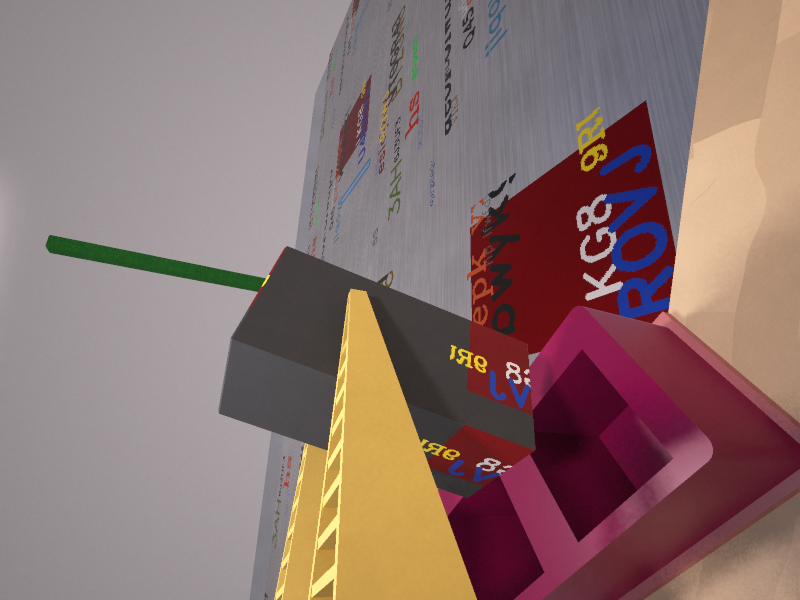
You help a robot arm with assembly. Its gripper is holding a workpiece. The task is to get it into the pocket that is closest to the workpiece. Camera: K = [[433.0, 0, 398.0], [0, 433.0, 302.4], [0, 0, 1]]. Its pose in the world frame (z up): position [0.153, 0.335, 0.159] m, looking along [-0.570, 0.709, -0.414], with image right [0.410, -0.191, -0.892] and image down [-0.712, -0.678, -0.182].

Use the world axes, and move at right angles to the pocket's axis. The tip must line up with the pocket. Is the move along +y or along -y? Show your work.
Move down in the image ≈ 4.0 mm, along [-0.57, -0.82, 0.00]
Move farther from the camera ≈ -3.7 mm, along [-0.82, 0.57, 0.00]
y: 4.0 × -0.82 + -3.7 × 0.57 = -5.4 mm
Final answer: -y

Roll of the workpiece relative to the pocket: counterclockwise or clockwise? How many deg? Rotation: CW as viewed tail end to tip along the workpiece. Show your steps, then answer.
Across its tip, its midline runs from x=498, y=375 to x=499, y=475
Matched to the pocket, that would run from x=492, y=383 to x=507, y=467
So it's rolled about 14° clockwise
Final answer: clockwise, 14°

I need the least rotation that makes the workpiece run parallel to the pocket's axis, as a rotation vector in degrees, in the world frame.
[19, 2, 0]

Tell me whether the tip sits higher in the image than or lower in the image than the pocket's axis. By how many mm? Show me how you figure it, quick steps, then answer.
Tip at x=498, y=421, pocket at x=580, y=441
Gap along the axis ≈ 28.0 mm
Pushed straight in, it lands at x=570, y=427
Its miss has a component of 13.7 px up in the image
Scale that way ≈ 3.38 px/mm
Offset = 13.7 / 3.38 = 4.1 mm
Final answer: higher, 4.1 mm

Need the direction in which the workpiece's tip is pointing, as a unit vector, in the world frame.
[0.03, -0.32, -0.95]

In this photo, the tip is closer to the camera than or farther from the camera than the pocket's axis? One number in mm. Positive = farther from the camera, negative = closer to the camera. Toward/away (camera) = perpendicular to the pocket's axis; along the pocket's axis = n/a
3.7

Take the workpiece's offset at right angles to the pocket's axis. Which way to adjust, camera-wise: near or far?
Near.

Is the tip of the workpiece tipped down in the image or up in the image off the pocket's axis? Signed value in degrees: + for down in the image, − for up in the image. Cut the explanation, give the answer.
14

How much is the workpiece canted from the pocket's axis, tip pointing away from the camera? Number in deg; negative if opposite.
-13

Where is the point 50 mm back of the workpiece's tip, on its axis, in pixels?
x=334, y=359

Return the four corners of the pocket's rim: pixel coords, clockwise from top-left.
x=581, y=348, x=673, y=458, x=578, y=542, x=516, y=430

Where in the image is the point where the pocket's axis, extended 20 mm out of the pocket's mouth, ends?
x=529, y=438

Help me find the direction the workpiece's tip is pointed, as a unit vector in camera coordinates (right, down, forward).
[0.92, 0.37, 0.14]
